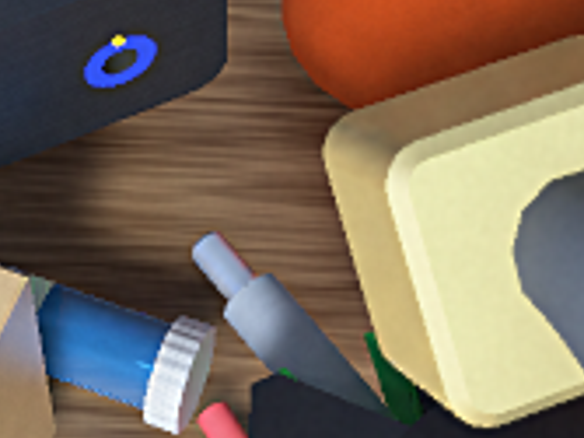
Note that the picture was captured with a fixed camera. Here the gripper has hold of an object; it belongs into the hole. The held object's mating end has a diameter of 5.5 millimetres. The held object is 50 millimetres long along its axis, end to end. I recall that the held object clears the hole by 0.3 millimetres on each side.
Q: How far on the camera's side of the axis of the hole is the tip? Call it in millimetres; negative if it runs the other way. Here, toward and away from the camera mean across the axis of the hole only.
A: -0.6

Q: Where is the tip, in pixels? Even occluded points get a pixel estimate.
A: (203, 241)

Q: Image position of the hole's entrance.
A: (120, 61)

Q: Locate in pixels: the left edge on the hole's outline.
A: (102, 70)

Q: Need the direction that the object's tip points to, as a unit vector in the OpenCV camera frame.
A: [-0.59, -0.63, 0.51]

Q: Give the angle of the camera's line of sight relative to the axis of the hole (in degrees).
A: 59°

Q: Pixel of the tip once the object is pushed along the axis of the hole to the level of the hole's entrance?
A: (114, 66)

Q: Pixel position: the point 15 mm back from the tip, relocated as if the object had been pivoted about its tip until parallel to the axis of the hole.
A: (247, 327)
